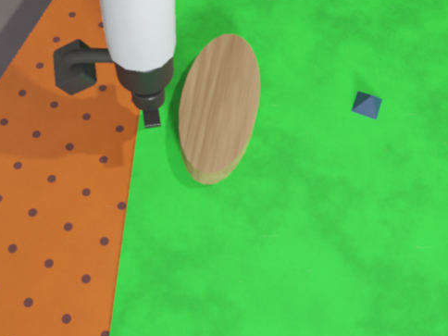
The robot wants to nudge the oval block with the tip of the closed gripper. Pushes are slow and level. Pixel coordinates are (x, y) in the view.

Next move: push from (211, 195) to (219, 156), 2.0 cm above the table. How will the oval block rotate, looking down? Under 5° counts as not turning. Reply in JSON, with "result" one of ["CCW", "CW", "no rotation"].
{"result": "no rotation"}
